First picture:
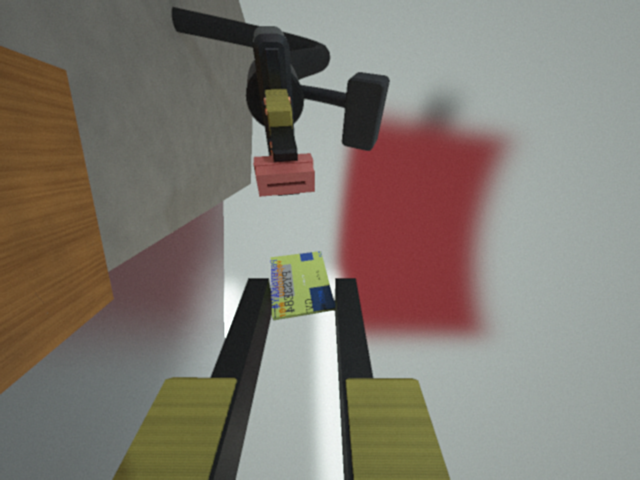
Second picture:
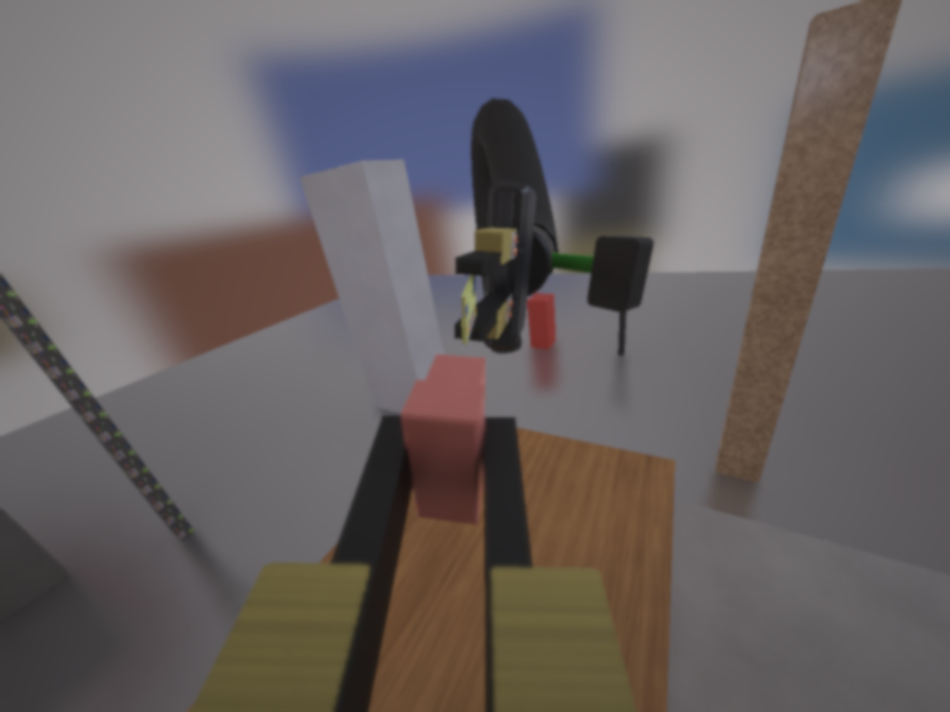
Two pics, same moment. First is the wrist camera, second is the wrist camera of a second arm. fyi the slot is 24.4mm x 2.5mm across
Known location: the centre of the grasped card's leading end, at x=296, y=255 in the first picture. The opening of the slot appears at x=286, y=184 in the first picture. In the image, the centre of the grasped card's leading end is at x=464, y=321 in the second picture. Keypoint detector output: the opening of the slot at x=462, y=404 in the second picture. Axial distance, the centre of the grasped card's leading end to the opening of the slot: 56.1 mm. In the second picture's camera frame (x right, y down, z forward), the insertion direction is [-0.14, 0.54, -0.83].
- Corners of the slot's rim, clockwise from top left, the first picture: x=266, y=184, x=305, y=180, x=305, y=184, x=267, y=187
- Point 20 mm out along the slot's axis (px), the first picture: x=289, y=200
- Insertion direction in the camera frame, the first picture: [-0.18, -0.64, 0.75]
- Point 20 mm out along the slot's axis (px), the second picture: x=471, y=368
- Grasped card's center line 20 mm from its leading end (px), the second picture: x=470, y=303
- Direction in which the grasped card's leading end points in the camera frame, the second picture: [-0.14, 0.54, -0.83]
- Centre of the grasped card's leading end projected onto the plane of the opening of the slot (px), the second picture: x=434, y=401
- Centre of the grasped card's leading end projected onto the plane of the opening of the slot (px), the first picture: x=287, y=196
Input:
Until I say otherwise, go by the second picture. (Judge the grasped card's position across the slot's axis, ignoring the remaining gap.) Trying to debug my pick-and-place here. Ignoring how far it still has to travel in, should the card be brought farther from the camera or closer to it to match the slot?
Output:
Closer
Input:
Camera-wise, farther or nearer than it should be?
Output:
Farther
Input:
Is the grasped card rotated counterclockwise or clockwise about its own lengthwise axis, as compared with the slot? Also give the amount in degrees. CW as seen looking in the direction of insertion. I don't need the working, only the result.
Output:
0 degrees
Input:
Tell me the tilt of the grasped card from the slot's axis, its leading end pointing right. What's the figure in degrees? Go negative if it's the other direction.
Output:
0
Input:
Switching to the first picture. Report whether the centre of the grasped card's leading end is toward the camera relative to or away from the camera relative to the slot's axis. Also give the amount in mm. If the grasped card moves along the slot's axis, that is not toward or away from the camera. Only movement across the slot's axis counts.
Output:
9 mm away
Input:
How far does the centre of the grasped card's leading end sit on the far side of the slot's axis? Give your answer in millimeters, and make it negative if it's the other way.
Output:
9
